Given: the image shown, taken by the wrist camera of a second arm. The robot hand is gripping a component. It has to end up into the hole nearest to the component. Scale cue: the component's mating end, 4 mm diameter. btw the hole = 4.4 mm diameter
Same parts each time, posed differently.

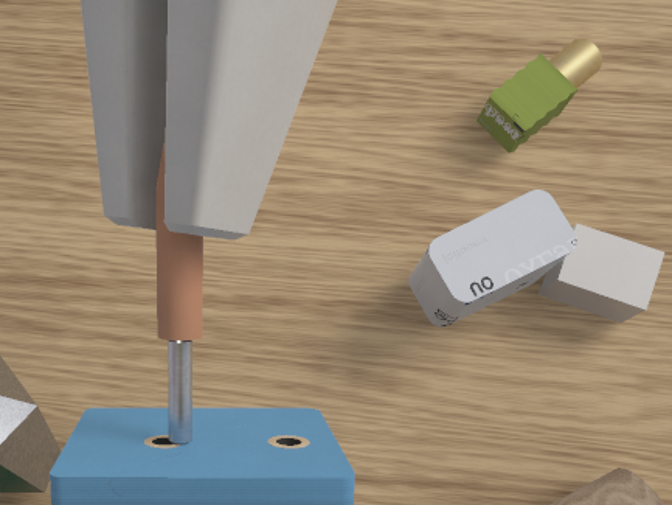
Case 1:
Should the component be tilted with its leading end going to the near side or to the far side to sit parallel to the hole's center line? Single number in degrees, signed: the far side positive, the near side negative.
0
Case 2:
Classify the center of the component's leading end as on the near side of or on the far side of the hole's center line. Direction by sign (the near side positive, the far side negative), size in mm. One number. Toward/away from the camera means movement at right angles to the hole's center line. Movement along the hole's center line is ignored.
+1.1
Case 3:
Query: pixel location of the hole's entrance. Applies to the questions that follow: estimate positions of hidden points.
[164, 441]
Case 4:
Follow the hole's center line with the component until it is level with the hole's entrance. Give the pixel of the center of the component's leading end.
[180, 443]

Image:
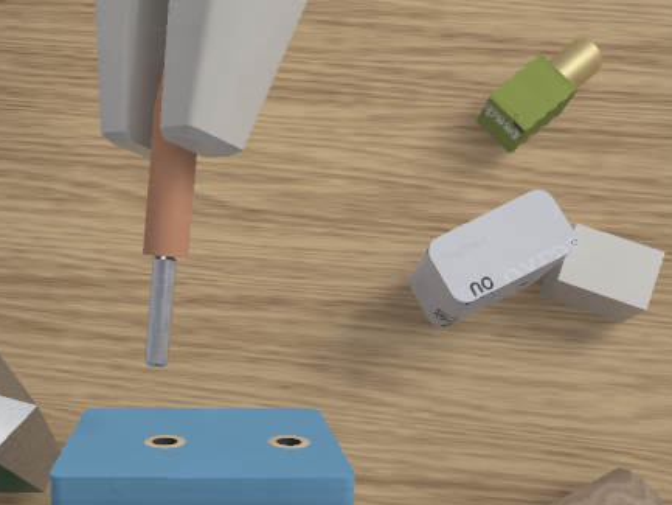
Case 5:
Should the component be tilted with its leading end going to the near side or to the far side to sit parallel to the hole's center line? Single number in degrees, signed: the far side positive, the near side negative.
+4
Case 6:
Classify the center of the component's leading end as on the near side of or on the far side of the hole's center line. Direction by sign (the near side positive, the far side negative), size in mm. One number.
-0.6
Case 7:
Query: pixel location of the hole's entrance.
[164, 441]
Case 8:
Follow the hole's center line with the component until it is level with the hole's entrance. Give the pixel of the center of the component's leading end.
[157, 440]
